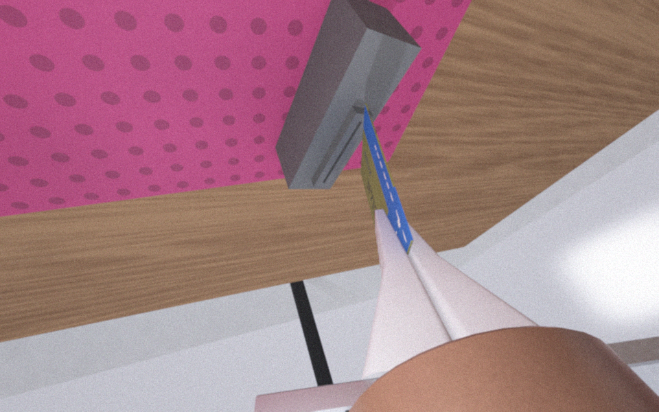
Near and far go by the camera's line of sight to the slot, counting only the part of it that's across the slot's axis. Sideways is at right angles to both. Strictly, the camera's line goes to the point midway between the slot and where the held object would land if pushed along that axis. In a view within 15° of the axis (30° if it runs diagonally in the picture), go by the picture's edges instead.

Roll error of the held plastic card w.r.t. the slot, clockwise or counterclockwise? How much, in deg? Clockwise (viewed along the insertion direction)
counterclockwise, 27°
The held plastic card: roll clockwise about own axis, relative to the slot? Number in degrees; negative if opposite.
-27
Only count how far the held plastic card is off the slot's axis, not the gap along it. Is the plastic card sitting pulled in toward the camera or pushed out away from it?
Pulled in toward the camera, 7.7 mm.
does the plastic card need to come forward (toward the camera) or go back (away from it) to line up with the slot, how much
back, 7.7 mm
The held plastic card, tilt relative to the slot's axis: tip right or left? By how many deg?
right, 9°
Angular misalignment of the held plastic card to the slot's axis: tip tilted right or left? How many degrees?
right, 9°
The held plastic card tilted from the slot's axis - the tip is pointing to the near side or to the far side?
far side
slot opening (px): [340, 155]
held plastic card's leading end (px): [363, 142]
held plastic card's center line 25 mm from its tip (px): [371, 171]
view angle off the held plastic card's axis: 42°
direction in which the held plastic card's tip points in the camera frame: [-0.12, -0.79, 0.61]
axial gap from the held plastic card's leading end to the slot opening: 5.2 mm
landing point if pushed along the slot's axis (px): [359, 136]
